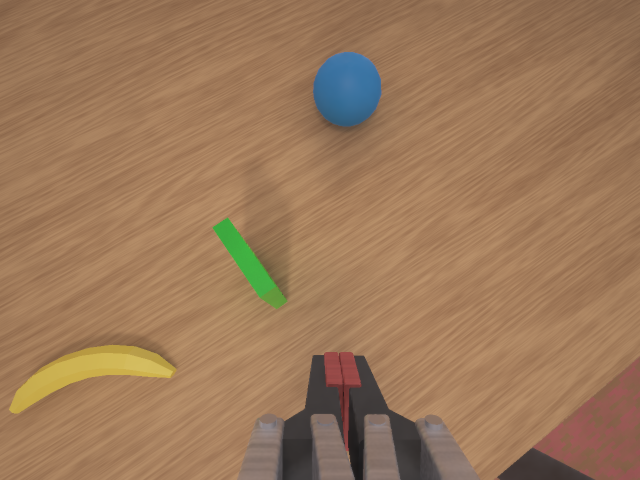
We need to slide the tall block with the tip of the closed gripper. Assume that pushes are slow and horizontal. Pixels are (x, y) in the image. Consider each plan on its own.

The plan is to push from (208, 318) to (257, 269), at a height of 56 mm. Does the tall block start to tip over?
Yes

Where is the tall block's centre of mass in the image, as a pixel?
(256, 270)

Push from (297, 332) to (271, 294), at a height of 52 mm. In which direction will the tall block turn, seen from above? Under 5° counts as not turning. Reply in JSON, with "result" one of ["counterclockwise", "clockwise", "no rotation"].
{"result": "no rotation"}
